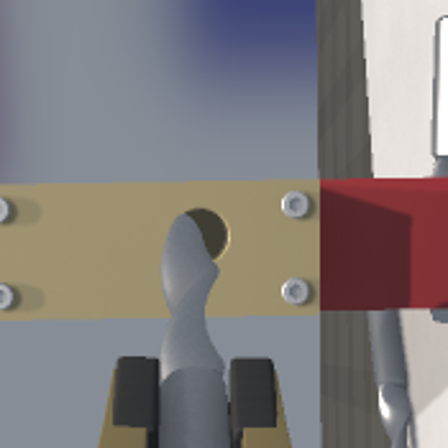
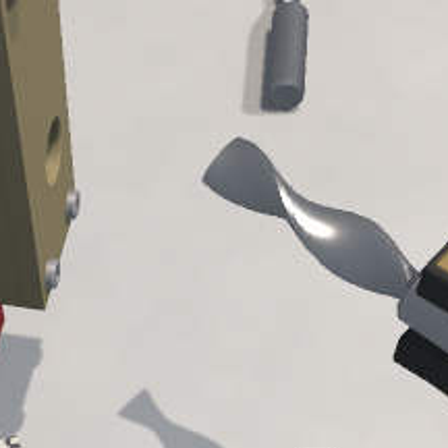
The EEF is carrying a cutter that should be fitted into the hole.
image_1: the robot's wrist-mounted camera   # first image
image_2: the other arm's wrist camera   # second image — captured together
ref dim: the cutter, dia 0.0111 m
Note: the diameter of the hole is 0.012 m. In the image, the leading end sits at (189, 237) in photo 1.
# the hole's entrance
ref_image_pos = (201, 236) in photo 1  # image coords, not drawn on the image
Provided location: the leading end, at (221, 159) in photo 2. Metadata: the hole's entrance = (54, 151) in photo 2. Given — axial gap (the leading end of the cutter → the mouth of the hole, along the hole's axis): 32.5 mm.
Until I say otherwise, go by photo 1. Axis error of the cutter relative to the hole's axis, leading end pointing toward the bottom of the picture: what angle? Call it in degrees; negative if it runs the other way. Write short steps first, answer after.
Leading end at (189, 237)
50 mm back along its center line: (193, 411)
If it were straight, that would be at (191, 239)
The difference has a component of 175.9 px toward the bottom of the picture
At about 6.41 px/mm, that's 175.9 / 6.41 = 27.4 mm
Its back end leans asin(27.4 / 50) = 33° that way, so its leading end points toward the top of the picture
So: -33
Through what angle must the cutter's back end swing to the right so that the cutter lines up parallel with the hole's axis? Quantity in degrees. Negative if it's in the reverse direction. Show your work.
Leading end at (189, 237)
50 mm back along its center line: (193, 411)
If it were straight, that would be at (191, 239)
The difference has a component of 3.0 px to the right
At about 6.45 px/mm, that's 3.0 / 6.45 = 0.5 mm
Its back end leans asin(0.5 / 50) = 1° that way, so its leading end points to the left
So: -1
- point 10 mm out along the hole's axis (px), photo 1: (202, 236)
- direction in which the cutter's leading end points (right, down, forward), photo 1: [-0.02, -0.69, 0.73]
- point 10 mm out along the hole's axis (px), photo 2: (104, 157)
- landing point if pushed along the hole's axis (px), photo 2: (52, 138)
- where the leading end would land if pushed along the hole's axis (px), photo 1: (188, 235)
